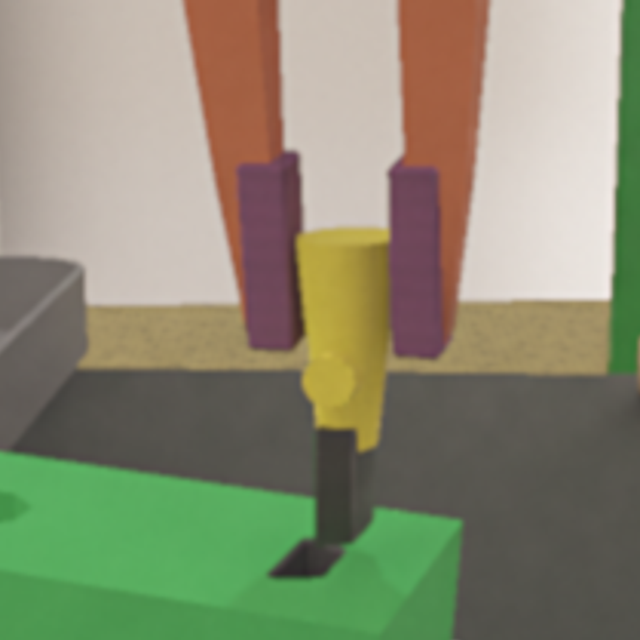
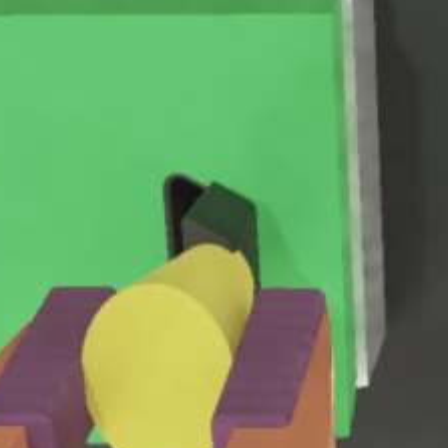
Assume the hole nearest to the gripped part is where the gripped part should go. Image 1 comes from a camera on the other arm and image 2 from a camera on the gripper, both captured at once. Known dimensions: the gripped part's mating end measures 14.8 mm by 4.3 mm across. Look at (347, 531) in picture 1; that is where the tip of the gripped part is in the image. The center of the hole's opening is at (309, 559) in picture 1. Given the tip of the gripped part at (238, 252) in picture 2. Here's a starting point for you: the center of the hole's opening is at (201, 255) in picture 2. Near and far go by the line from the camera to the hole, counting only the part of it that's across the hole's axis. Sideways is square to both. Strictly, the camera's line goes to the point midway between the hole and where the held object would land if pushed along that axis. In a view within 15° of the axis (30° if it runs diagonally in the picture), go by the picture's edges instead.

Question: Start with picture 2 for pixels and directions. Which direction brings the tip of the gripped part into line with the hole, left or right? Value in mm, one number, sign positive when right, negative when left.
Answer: -3.1

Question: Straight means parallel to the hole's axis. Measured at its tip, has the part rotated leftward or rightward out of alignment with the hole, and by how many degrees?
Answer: Rightward, 4°

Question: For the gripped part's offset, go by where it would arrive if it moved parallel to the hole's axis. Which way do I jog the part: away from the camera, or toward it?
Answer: away

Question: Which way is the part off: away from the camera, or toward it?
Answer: toward
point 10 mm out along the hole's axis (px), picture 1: (315, 481)
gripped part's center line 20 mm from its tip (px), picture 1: (348, 369)
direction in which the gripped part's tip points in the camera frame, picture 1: [0.01, 0.96, 0.29]
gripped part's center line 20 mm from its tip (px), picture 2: (198, 316)
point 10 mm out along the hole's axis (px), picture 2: (188, 285)
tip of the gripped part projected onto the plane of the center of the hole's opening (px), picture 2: (242, 241)
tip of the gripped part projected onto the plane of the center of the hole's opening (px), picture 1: (345, 561)
